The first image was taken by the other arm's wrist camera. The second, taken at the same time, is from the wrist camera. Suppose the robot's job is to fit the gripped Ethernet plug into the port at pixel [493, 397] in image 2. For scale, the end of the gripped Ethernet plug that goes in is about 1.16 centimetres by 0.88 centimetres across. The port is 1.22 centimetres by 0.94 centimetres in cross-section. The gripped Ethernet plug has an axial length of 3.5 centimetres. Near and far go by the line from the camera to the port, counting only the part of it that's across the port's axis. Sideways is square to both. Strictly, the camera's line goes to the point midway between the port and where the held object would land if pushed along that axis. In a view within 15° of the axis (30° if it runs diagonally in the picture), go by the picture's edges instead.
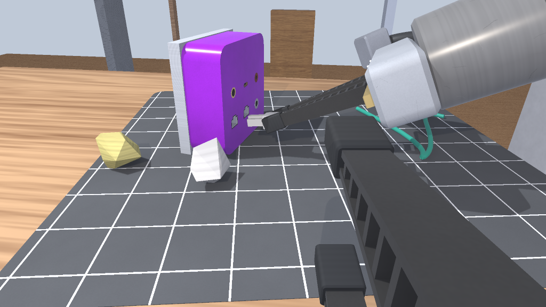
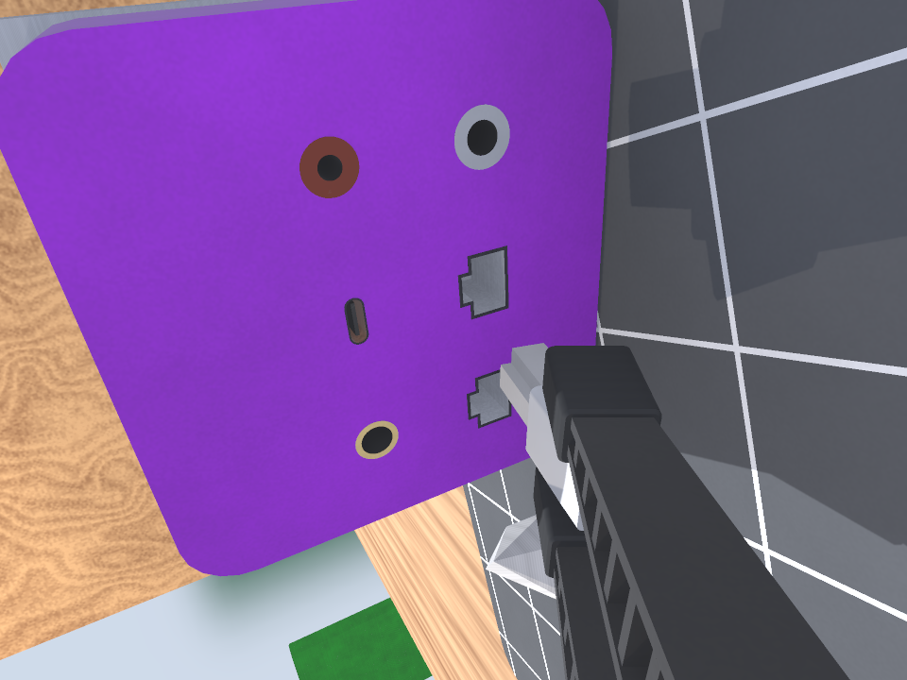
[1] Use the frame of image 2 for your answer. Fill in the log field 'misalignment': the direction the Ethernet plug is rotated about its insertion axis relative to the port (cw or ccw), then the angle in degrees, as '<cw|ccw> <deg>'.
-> cw 4
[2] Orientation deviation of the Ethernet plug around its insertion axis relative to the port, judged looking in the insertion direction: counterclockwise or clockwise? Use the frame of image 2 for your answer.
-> clockwise
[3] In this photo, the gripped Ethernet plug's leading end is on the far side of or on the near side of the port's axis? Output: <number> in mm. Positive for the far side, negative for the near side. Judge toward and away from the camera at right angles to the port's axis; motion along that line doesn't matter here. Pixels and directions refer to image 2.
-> -9
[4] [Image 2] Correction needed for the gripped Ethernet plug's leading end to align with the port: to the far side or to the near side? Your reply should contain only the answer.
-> Far side
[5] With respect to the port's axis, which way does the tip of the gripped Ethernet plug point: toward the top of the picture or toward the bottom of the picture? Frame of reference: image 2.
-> Up
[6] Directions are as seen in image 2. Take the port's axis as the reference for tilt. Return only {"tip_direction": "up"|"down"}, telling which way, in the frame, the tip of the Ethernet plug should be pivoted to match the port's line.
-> {"tip_direction": "down"}
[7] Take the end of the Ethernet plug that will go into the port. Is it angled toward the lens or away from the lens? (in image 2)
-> Away from the lens
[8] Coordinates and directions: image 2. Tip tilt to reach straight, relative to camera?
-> 6° toward the camera.
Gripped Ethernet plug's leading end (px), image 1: (249, 121)
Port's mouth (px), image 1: (234, 122)
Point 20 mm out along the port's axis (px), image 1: (255, 125)
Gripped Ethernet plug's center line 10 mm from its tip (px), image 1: (259, 121)
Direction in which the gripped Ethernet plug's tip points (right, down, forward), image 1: [-0.95, 0.00, 0.33]
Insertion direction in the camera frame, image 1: [-0.95, -0.15, 0.27]
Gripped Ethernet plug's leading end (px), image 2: (525, 370)
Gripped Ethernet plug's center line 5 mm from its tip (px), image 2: (536, 383)
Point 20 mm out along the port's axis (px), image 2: (545, 451)
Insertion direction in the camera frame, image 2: [-0.44, -0.44, 0.78]
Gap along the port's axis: 10 mm
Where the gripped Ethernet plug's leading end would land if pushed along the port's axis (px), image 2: (501, 348)
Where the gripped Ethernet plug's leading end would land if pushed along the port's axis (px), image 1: (239, 120)
